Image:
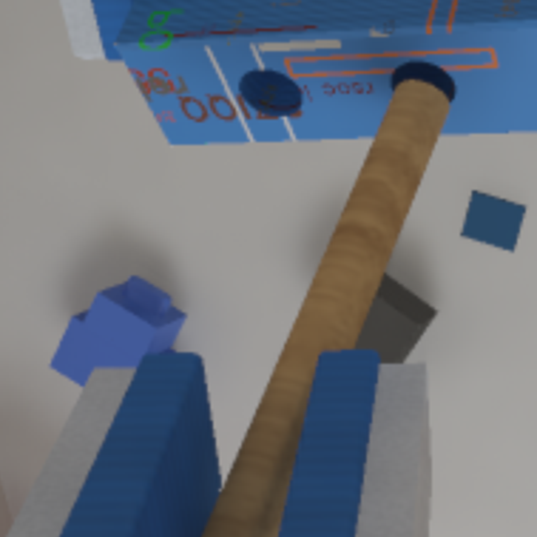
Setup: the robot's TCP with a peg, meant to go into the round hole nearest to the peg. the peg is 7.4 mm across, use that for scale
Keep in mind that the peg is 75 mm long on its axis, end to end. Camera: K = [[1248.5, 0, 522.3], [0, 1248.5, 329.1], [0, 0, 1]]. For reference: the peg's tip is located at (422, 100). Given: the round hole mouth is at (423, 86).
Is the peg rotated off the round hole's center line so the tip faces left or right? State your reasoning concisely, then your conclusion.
Tip at (422, 100)
50 mm back along its center line: (279, 441)
If it were straight, that would be at (341, 429)
The difference has a component of 58.7 px left
At about 9.33 px/mm, that's 58.7 / 9.33 = 6.3 mm
Its tail end leans asin(6.3 / 50) = 7° that way, so its tip points right
Final answer: right
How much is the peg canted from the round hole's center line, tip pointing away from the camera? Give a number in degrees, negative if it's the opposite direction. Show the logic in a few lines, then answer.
If it were straight, the peg would be seen about 45° from end-on
It's seen about 54° from end-on
Its tail end leans 54 - 45 = 9° away from the camera, so its tip points towards the camera
Final answer: -9
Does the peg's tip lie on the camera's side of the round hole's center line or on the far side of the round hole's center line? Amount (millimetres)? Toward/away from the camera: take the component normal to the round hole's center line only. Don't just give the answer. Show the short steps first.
Tip at (422, 100), round hole at (423, 86)
Gap along the axis ≈ 0.9 mm
Pushed straight in, it lands at (423, 95)
Its miss has a component of 8.4 px away from the camera
Scale that way ≈ 5.57 px/mm
Offset = 8.4 / 5.57 = 1.5 mm
Final answer: 1.5 mm to the far side
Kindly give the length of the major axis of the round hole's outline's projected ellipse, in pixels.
67
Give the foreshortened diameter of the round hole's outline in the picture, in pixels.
48
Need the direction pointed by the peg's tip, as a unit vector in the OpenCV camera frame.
[0.28, -0.84, 0.46]
